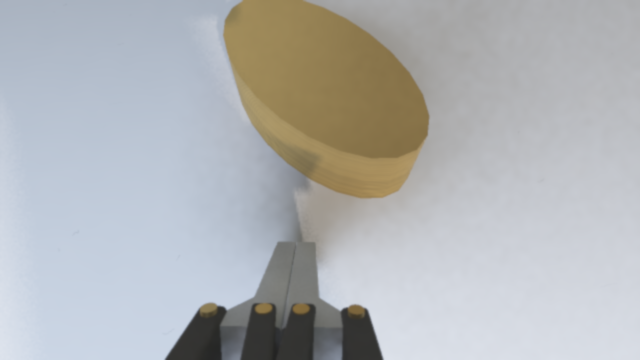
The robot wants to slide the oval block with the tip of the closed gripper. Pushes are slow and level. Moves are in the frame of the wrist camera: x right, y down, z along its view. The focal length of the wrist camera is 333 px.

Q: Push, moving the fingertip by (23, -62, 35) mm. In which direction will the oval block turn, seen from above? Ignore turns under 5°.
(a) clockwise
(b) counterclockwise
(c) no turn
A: b
